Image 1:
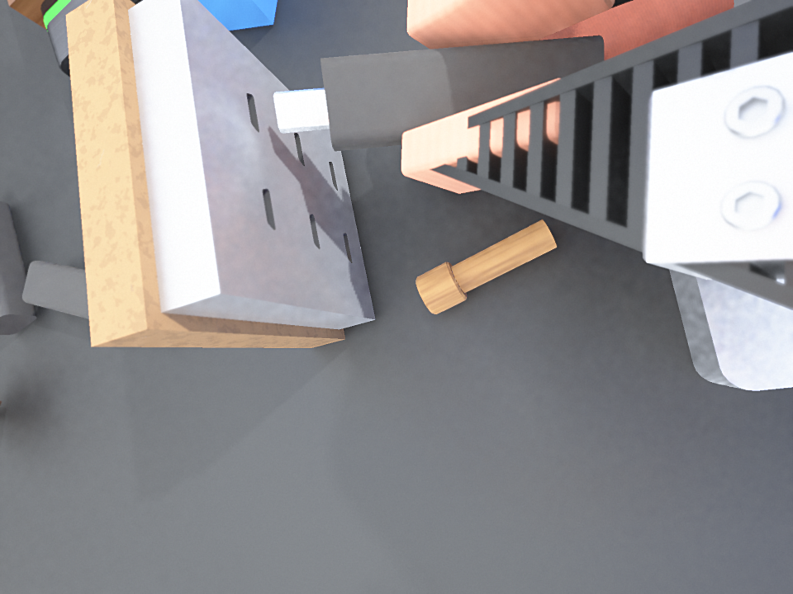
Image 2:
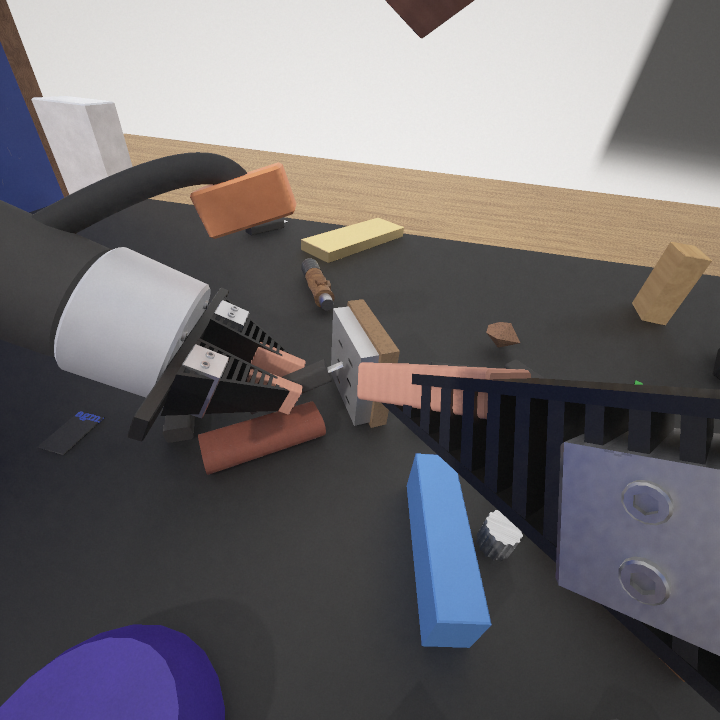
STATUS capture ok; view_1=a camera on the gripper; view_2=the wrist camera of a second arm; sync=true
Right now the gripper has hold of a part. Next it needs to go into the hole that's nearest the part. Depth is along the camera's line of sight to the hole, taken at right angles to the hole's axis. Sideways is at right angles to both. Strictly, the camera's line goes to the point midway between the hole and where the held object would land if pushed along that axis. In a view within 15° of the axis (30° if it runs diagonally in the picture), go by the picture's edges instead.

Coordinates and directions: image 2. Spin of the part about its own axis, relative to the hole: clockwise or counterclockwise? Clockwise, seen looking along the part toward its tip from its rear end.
counterclockwise
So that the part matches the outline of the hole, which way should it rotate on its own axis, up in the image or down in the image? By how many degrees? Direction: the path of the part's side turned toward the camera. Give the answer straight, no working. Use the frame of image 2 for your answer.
down, 24°
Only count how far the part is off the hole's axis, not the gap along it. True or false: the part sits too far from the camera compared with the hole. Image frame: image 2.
True
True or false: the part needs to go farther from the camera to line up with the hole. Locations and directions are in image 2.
False
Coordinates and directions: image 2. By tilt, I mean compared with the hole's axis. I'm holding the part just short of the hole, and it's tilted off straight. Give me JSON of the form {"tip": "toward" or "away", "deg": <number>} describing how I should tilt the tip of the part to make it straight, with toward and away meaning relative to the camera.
{"tip": "away", "deg": 19}
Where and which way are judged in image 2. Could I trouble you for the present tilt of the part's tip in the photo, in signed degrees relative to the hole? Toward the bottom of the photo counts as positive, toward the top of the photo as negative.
-13°
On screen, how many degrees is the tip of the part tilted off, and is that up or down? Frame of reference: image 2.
13°, up
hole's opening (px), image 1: (252, 111)
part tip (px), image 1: (276, 112)
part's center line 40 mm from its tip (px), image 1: (493, 93)
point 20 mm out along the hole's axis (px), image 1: (350, 65)
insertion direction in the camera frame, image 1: [-0.92, 0.26, 0.29]
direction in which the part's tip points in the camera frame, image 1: [-0.99, 0.12, -0.06]
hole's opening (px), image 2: (350, 362)
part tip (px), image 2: (342, 363)
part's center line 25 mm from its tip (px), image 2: (302, 380)
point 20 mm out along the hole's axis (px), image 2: (316, 368)
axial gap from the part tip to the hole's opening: 4.2 mm
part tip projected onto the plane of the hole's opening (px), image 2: (349, 362)
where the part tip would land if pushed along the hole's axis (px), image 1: (257, 121)
